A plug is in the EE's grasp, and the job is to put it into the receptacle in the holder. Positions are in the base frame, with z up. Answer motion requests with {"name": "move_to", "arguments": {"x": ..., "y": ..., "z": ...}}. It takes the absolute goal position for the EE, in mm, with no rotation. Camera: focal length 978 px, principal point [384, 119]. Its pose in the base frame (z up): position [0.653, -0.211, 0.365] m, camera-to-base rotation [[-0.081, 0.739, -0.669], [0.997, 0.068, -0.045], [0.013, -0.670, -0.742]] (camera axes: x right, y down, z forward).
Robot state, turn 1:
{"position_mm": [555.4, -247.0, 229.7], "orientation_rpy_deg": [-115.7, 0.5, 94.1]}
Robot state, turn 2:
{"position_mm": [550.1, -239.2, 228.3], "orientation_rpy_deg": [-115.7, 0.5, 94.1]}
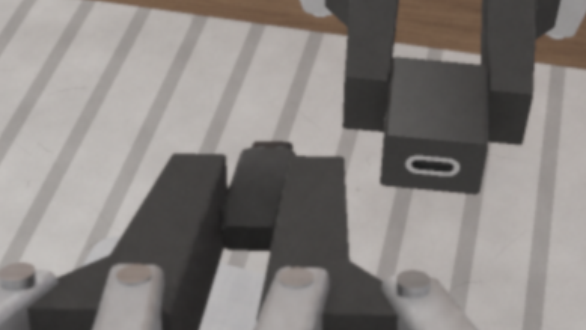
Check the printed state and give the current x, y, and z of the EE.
[550.1, -239.2, 228.3]

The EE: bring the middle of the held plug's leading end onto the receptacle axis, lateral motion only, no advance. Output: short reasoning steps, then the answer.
Now at [550.1, -239.2, 228.3]
Move by [0.3, 31.8, -6.5]
x: 550.1 + 0.3 = 550.4
y: -239.2 + 31.8 = -207.4
z: 228.3 - 6.5 = 221.8
=> {"name": "move_to", "arguments": {"x": 550.4, "y": -207.4, "z": 221.8}}

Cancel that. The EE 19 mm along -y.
{"name": "move_to", "arguments": {"x": 550.1, "y": -258.2, "z": 228.3}}
